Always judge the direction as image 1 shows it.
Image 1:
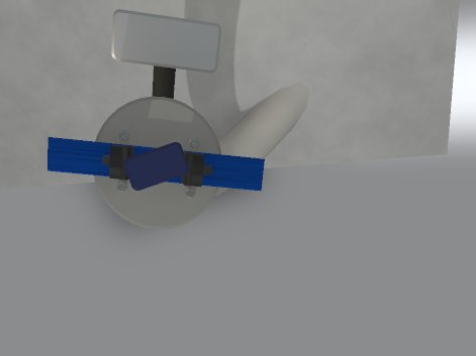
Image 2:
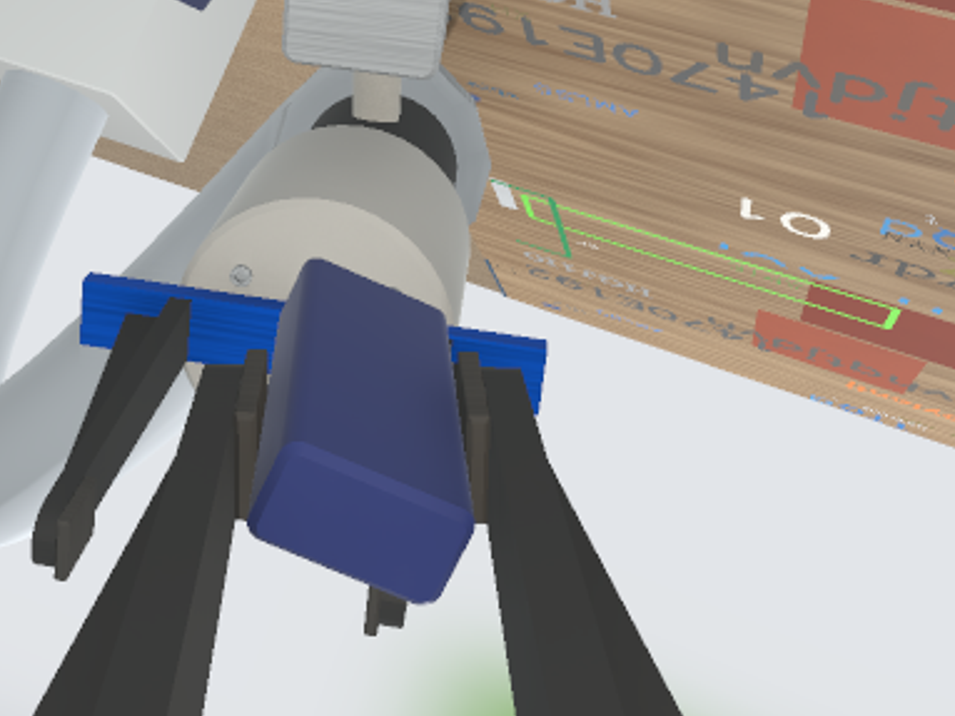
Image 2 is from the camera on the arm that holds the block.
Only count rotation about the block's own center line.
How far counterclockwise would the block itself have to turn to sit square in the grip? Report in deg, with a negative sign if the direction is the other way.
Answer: -24
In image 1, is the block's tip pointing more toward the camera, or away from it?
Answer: toward
